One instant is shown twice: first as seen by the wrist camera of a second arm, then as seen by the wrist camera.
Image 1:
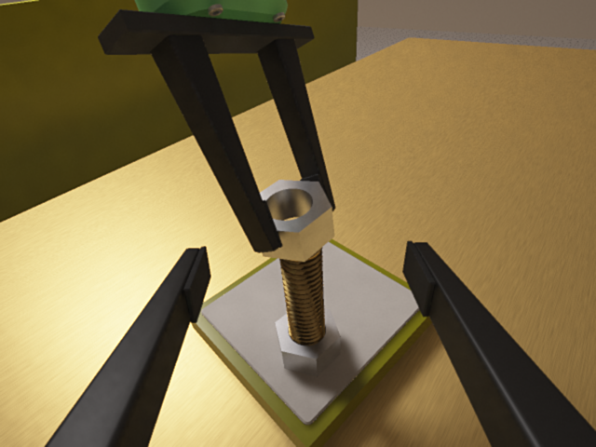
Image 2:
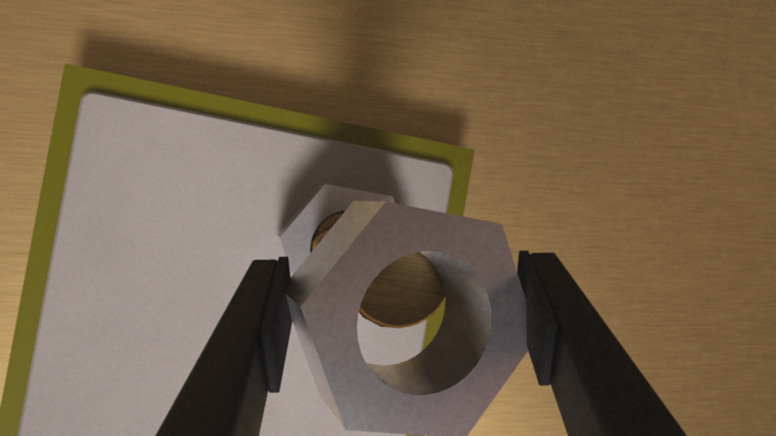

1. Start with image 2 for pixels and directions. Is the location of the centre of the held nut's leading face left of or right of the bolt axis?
Left
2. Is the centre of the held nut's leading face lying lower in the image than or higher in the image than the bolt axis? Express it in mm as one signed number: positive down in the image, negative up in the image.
+5
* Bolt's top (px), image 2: (400, 273)
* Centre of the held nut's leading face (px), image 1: (294, 232)
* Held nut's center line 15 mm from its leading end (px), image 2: (421, 320)
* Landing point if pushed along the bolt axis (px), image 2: (385, 301)
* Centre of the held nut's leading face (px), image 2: (388, 304)
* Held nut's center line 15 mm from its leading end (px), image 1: (289, 207)
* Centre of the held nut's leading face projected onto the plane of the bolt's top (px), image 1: (294, 237)
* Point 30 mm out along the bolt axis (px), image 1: (295, 186)
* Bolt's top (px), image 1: (299, 244)
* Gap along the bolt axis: 3 mm
